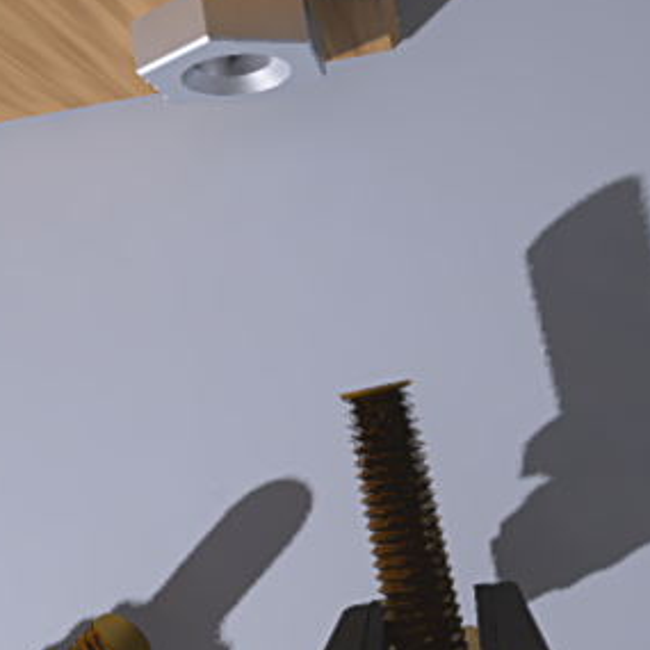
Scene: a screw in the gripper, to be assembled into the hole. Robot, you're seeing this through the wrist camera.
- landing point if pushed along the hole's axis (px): [323, 62]
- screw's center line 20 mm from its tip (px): [407, 541]

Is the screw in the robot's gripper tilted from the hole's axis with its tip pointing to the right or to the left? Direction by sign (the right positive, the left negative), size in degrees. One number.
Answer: -3
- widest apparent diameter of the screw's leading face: 74 px
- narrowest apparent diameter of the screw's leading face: 1 px
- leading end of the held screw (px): [375, 386]
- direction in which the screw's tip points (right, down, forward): [-0.21, -0.97, 0.10]
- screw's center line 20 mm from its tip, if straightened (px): [400, 542]
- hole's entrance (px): [236, 75]

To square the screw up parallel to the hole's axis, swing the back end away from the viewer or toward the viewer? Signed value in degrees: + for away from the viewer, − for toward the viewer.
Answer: 0

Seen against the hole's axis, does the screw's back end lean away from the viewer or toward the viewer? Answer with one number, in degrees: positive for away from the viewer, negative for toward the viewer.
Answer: 0
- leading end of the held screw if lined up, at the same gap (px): [285, 401]
